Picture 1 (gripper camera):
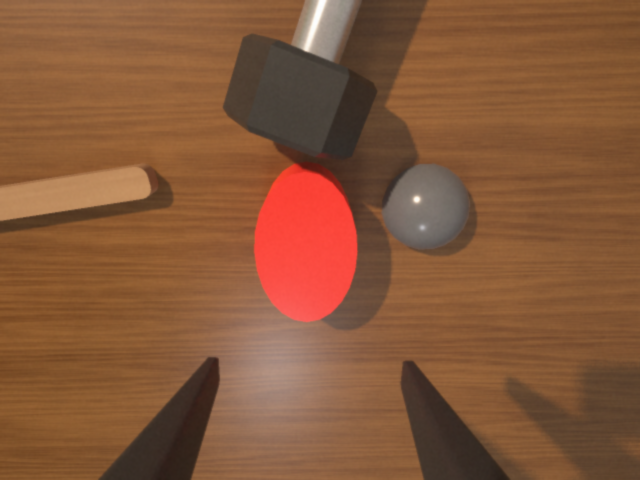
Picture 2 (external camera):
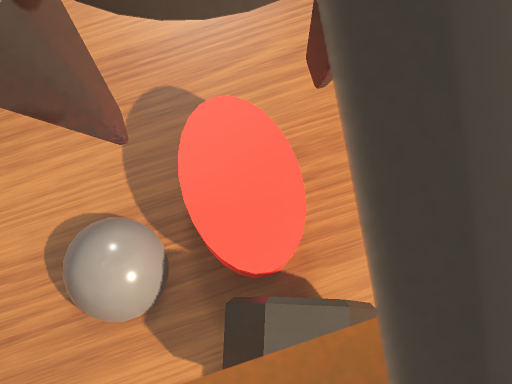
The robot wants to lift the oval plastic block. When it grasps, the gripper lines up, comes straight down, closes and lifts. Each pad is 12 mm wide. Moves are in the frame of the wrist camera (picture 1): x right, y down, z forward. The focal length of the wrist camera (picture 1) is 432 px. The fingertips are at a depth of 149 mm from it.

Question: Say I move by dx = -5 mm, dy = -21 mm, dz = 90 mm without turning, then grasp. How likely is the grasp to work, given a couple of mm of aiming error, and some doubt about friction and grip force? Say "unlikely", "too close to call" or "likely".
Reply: too close to call
